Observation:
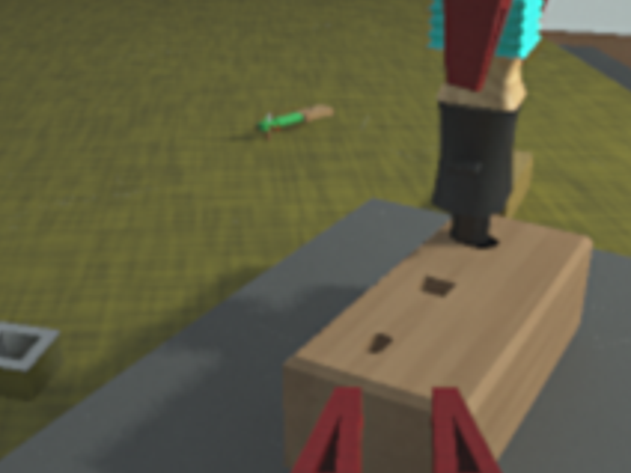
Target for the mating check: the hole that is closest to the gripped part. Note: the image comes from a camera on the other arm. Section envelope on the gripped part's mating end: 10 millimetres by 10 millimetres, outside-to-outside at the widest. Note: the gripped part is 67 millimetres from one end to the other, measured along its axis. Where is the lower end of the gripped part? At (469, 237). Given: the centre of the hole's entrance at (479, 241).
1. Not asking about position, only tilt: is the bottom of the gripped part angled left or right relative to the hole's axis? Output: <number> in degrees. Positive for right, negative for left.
0
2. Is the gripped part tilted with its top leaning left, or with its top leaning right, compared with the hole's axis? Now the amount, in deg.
0 deg
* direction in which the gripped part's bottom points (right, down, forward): [-0.05, 0.90, 0.44]
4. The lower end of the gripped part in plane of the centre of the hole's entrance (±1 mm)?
yes
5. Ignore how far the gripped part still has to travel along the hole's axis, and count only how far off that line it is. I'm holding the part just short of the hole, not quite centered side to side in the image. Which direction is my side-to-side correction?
Rightward.
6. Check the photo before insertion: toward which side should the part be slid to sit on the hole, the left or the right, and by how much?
The right, 2.7 mm
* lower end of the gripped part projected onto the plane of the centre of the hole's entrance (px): (469, 238)
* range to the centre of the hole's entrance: 23.3 cm
